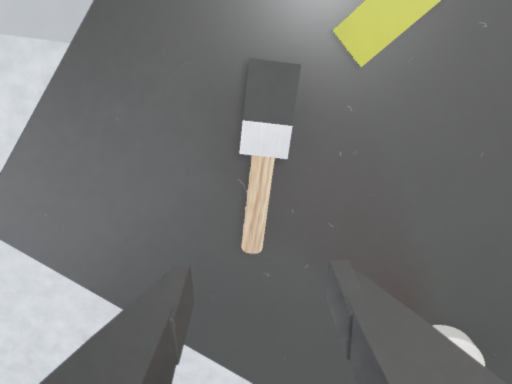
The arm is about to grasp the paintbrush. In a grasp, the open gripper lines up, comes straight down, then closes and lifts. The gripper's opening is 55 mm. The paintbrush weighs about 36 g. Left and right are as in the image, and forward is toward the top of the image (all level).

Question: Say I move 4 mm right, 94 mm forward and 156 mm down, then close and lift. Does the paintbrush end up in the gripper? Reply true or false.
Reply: false
